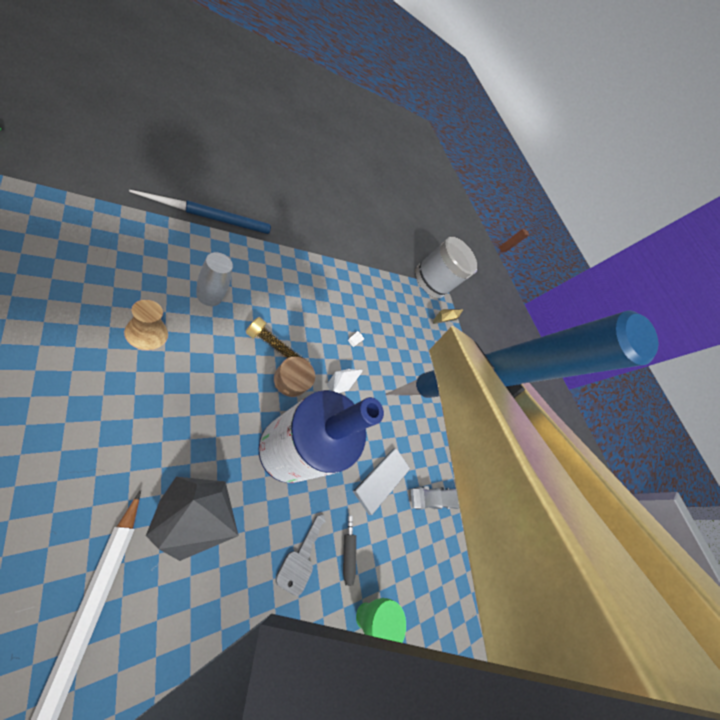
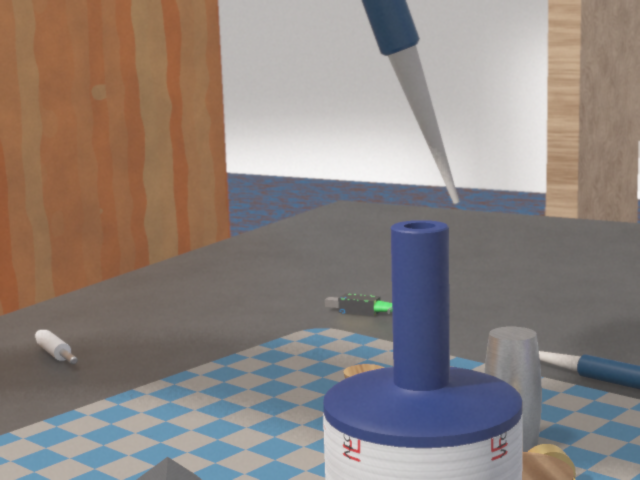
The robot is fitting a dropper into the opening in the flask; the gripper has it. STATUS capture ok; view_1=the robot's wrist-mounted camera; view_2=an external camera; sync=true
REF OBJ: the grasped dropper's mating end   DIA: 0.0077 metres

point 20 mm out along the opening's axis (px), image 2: (418, 149)
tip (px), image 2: (456, 202)
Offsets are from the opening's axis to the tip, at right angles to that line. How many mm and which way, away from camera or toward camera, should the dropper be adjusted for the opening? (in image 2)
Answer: 1.5 mm toward the camera.
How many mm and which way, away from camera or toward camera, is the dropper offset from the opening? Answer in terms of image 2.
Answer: 1.5 mm away from the camera.
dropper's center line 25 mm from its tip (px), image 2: (424, 112)
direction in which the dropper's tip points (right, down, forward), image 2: [0.35, 0.92, 0.17]
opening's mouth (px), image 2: (419, 225)
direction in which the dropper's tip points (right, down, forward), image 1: [-0.32, 0.19, 0.93]
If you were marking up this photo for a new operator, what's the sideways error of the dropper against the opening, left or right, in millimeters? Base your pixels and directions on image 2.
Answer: Right, 9.6 mm
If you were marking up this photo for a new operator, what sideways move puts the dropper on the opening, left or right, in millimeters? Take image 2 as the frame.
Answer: Left, 9.6 mm
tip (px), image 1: (386, 394)
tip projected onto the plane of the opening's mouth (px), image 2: (456, 224)
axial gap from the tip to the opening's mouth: 5.7 mm
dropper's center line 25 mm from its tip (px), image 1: (407, 389)
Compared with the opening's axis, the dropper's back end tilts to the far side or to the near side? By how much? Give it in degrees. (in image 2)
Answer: 0°
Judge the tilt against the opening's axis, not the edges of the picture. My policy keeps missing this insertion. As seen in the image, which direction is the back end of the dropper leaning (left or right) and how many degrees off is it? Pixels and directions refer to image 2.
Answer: Left, 19 degrees
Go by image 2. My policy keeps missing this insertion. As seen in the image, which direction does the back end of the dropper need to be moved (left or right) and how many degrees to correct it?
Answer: Right, 19 degrees
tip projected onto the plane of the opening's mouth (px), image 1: (380, 397)
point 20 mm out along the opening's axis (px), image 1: (395, 399)
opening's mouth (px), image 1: (372, 410)
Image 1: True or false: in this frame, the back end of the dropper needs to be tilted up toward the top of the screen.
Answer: True
